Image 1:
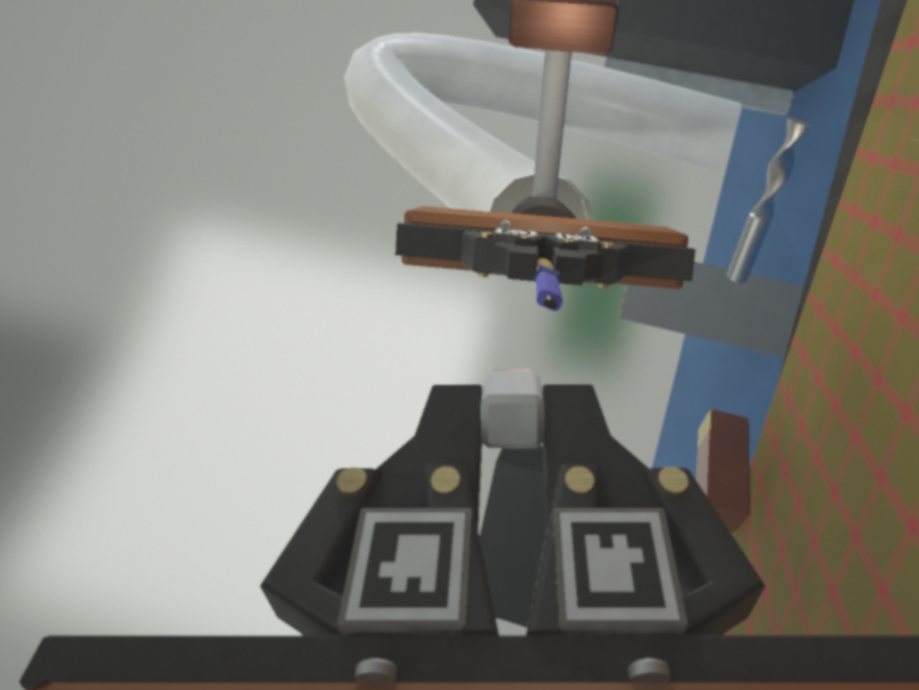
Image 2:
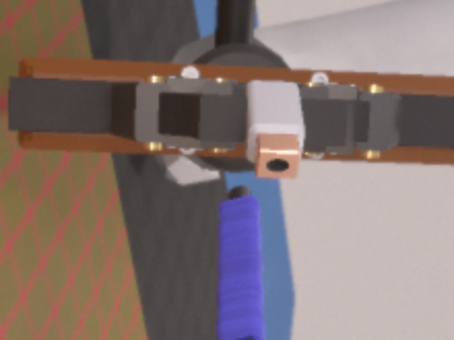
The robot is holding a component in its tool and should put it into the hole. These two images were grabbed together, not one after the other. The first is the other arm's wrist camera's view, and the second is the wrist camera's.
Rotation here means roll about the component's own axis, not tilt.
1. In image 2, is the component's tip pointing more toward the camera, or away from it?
Away
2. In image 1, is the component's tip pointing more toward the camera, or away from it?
Toward
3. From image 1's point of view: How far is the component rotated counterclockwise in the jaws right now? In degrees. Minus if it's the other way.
-17
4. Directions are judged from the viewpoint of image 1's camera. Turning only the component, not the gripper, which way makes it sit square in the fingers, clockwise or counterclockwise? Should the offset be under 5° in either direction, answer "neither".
Counterclockwise
